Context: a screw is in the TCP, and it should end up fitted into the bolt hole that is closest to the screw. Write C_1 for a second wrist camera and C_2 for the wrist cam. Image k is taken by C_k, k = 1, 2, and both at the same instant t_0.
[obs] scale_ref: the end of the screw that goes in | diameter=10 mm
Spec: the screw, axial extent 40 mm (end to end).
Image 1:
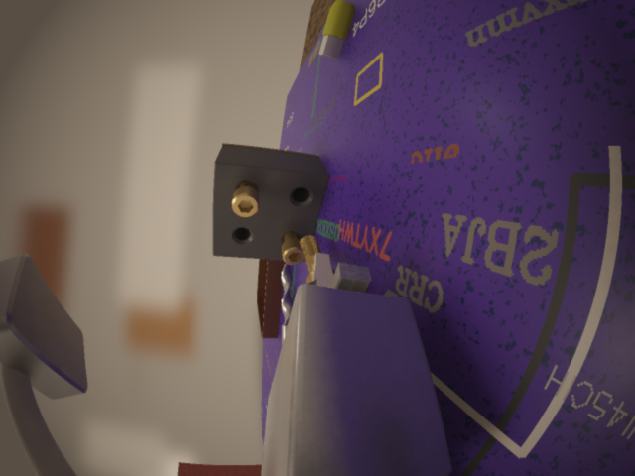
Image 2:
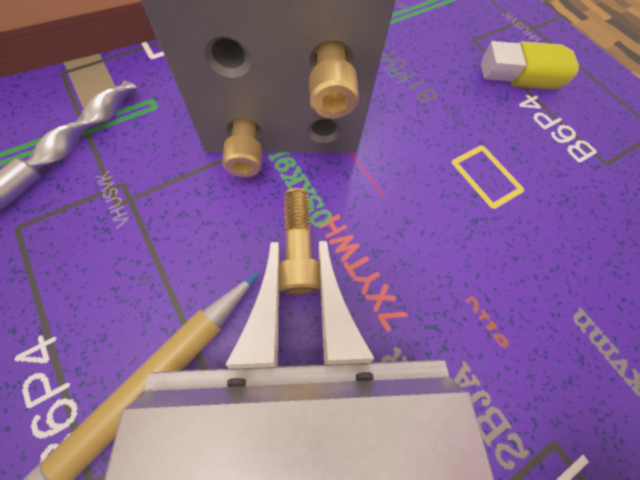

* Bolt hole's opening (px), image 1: (301, 196)
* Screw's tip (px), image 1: (308, 241)
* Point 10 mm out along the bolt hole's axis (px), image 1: (303, 204)
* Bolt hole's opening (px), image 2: (324, 131)
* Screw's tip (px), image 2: (296, 193)
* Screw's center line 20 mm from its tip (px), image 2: (298, 240)
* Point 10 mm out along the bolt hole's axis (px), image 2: (325, 150)
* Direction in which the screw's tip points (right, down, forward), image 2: [-0.06, -0.94, 0.35]
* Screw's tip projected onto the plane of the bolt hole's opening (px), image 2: (295, 135)
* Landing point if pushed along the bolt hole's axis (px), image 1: (300, 213)

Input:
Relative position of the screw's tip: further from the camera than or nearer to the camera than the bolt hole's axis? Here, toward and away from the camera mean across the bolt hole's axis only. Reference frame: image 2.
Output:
Further

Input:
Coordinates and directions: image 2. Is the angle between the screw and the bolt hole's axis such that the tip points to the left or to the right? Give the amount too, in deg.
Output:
1 degree left

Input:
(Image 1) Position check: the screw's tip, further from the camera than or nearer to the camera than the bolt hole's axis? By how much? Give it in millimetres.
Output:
12.5 mm further

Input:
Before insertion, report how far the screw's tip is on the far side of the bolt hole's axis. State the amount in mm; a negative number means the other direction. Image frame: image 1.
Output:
12.5
